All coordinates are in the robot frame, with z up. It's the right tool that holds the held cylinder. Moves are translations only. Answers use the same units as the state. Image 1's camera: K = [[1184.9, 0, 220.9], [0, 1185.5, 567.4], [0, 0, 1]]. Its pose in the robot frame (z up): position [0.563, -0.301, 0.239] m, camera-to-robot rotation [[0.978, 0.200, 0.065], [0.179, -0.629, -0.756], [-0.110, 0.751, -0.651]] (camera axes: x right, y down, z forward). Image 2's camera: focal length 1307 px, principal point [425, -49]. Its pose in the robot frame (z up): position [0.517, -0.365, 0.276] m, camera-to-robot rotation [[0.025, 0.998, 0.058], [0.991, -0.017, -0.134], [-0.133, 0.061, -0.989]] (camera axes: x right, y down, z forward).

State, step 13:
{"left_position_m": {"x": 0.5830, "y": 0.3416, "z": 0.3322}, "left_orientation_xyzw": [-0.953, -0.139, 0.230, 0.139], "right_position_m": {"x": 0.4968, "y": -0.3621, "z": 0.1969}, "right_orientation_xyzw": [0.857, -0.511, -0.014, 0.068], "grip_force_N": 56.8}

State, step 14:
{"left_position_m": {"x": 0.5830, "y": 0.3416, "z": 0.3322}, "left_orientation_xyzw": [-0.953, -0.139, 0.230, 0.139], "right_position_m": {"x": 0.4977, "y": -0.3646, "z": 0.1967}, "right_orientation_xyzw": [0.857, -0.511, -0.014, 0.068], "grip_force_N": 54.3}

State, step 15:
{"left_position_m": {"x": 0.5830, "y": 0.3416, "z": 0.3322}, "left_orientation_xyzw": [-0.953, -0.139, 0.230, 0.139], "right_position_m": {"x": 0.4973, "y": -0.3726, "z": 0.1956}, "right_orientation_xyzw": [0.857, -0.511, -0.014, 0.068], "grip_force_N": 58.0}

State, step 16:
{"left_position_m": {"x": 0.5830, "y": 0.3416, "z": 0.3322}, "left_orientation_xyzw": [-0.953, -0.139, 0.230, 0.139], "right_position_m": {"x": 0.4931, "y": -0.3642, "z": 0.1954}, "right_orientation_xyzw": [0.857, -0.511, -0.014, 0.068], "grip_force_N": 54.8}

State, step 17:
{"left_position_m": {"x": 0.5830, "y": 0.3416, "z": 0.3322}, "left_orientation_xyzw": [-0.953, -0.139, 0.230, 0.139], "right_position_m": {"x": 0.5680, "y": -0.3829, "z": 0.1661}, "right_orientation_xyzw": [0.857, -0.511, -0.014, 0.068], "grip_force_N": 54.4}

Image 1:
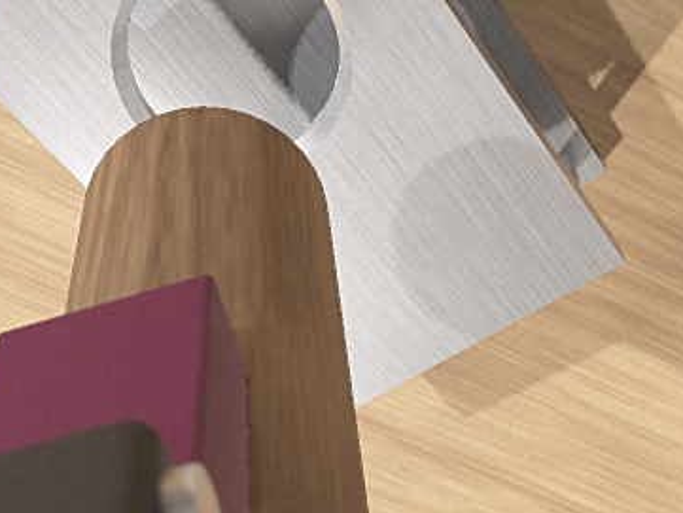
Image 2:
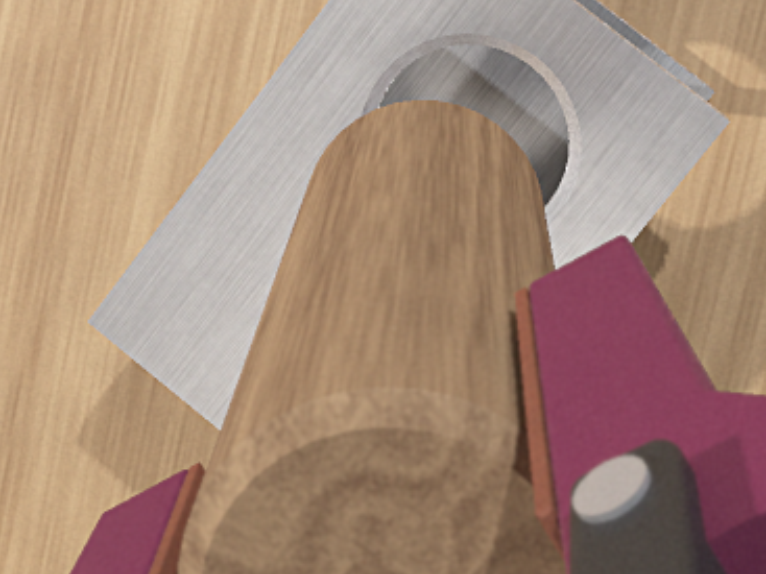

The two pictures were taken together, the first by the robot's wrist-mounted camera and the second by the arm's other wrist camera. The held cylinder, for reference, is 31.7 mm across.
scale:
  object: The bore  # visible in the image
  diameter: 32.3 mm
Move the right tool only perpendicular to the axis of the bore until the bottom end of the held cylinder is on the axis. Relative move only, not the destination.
{"x": -0.0011, "y": 0.0022, "z": 0.0000}
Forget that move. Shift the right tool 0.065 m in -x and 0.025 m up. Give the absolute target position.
{"x": 0.5030, "y": -0.3829, "z": 0.1911}
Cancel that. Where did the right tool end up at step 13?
{"x": 0.4968, "y": -0.3621, "z": 0.1969}
